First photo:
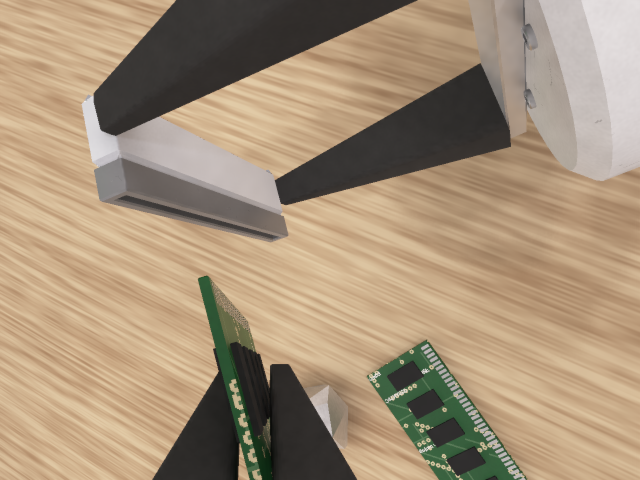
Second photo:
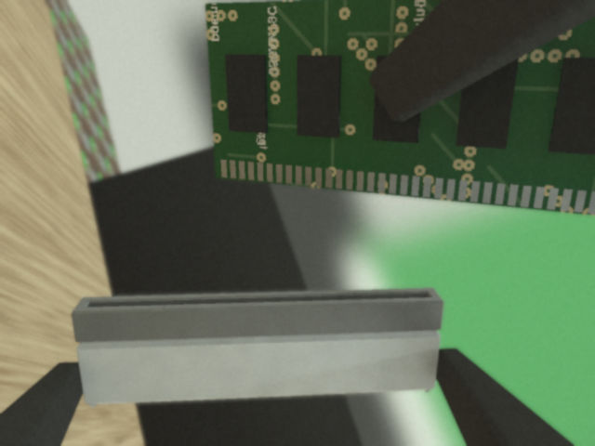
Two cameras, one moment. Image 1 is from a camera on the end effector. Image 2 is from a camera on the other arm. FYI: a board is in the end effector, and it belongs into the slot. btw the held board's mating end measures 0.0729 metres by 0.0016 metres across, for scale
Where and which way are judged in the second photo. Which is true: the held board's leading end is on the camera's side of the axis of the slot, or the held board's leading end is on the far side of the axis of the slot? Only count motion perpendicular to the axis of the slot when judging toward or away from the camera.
Camera's side

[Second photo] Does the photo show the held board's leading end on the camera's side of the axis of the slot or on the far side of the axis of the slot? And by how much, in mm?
Camera's side, 8.8 mm

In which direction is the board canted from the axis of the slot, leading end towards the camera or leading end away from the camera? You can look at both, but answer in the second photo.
Away

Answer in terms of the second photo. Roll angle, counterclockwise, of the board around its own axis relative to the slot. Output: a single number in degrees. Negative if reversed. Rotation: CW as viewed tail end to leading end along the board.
-25

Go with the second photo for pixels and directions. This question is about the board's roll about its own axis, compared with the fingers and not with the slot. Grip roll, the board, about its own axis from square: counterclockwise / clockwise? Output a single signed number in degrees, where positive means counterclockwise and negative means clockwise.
+4

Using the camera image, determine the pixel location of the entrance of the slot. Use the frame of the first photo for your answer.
[217, 223]

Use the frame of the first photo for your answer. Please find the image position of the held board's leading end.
[230, 305]

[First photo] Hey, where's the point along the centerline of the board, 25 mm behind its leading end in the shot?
[262, 425]

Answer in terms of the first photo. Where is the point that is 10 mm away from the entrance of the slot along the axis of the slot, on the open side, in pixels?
[225, 258]

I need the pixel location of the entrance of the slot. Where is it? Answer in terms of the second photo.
[262, 298]

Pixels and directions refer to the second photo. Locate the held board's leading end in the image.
[395, 194]

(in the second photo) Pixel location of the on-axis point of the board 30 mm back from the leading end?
[407, 16]

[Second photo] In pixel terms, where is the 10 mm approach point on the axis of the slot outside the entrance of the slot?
[261, 255]

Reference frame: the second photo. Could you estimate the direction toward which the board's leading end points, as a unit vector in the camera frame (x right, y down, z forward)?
[0.00, 0.94, 0.35]

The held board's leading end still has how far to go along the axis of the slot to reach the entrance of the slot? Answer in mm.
26.2 mm

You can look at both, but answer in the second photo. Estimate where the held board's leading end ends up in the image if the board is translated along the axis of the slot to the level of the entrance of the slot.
[386, 322]

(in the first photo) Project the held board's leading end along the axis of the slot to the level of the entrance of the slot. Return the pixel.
[203, 190]
